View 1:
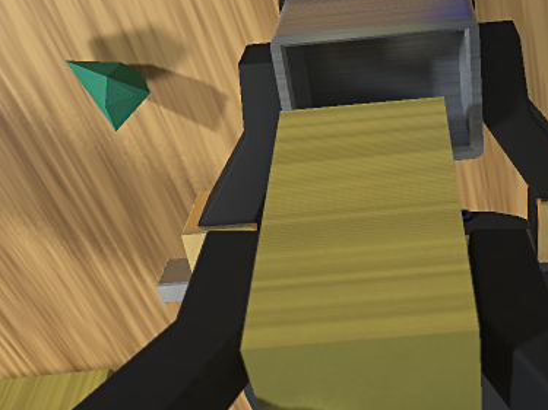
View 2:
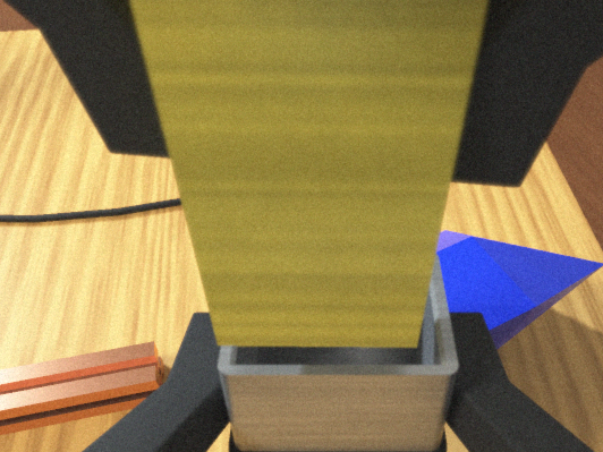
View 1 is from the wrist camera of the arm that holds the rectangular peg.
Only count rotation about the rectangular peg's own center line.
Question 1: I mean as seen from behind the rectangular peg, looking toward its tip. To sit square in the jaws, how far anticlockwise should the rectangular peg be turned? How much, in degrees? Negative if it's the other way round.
-6
